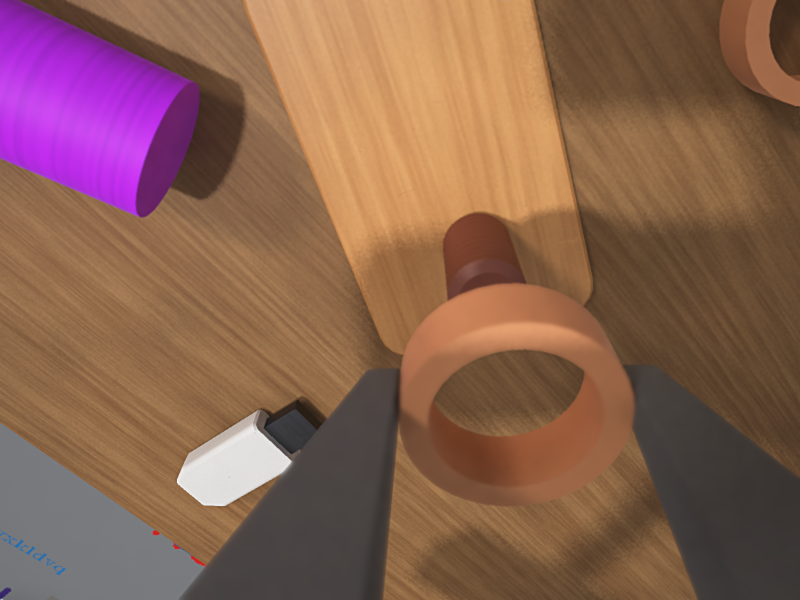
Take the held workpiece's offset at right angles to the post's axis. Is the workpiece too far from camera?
Yes
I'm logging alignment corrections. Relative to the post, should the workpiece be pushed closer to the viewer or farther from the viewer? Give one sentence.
It should be pushed closer to the viewer.
